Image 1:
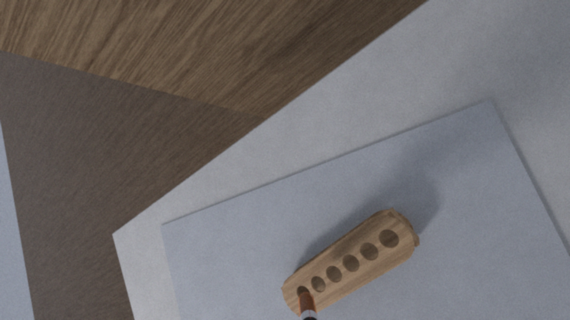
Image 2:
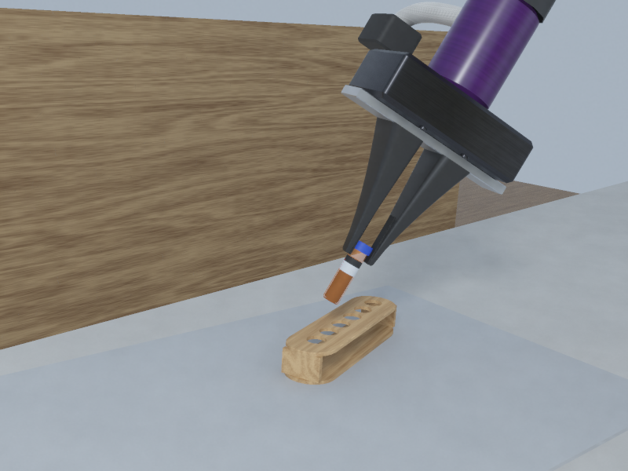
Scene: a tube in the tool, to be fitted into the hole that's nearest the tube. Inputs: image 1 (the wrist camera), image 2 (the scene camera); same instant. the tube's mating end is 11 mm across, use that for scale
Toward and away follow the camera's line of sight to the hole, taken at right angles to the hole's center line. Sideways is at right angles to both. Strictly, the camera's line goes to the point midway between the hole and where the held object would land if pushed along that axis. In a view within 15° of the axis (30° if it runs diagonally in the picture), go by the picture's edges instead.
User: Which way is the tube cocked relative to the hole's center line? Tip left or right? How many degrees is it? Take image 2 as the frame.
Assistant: left, 26°
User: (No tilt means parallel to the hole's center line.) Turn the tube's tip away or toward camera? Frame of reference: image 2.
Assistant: away
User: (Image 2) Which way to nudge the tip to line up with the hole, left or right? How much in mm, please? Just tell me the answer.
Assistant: right, 0.8 mm
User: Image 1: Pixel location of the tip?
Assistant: [305, 298]
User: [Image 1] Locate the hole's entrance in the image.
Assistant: [318, 284]
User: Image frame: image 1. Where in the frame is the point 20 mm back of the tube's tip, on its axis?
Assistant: [308, 318]
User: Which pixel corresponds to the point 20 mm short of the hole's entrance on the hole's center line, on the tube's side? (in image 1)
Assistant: [307, 298]
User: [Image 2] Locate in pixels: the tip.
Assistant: [330, 300]
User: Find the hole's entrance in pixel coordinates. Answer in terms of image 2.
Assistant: [329, 331]
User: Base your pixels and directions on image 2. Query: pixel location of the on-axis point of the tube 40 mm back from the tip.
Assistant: [362, 245]
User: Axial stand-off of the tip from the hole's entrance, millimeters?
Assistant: 21.0 mm
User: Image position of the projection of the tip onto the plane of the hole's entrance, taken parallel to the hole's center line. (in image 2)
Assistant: [327, 331]
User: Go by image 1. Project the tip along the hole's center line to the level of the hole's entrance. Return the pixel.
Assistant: [316, 284]
